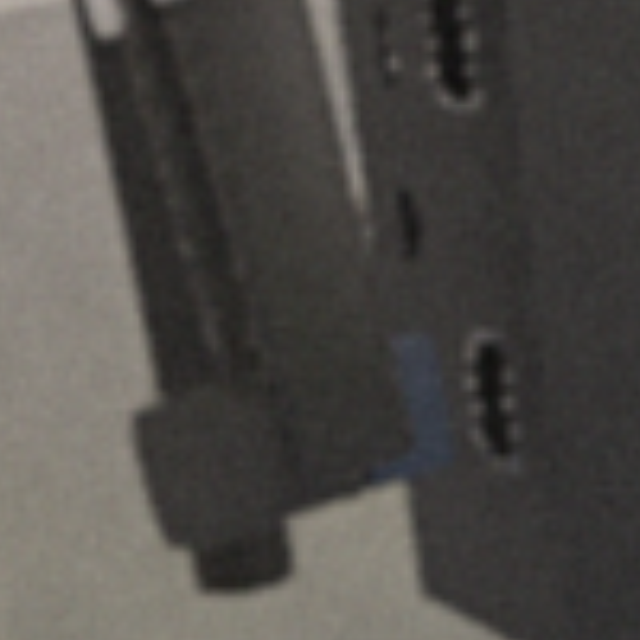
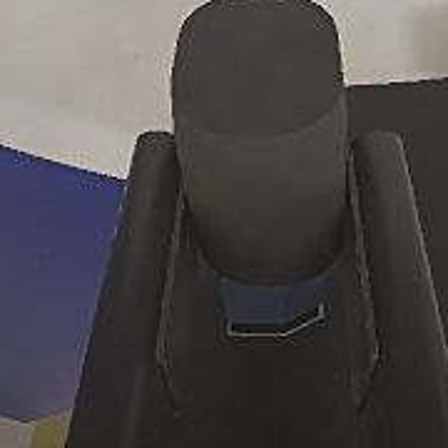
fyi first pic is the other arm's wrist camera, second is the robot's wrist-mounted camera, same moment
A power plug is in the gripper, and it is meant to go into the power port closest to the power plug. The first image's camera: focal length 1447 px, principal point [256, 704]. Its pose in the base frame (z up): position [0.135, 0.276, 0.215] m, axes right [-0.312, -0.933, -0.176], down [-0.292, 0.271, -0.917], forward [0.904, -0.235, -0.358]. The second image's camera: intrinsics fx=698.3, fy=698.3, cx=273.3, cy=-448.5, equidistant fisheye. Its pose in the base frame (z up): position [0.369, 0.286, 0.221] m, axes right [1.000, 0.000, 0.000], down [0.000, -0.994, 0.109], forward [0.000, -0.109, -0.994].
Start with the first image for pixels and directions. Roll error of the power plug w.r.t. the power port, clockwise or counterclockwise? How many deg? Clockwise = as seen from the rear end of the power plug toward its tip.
0.0 degrees

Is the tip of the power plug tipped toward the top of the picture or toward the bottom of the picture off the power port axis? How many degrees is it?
3.2 degrees up

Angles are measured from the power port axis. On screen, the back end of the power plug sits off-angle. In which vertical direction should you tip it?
Up

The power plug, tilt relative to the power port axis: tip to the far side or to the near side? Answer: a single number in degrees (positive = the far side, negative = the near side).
1.8

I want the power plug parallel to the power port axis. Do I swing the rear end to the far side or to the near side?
Far side
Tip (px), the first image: [427, 397]
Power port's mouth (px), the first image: [491, 399]
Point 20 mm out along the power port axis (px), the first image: [388, 425]
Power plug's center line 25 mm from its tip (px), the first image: [298, 438]
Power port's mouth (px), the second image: [275, 278]
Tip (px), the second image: [276, 266]
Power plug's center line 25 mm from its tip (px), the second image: [268, 185]
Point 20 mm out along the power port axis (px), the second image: [275, 229]
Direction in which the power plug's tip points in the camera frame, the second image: [0.04, 1.00, 0.06]
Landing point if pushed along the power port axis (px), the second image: [275, 292]
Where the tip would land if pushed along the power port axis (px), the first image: [489, 382]

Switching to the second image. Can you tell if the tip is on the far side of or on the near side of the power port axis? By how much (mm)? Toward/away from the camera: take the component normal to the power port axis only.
3.1 mm to the near side

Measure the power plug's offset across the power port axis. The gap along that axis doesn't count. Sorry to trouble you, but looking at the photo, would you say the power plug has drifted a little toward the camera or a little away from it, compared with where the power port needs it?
toward
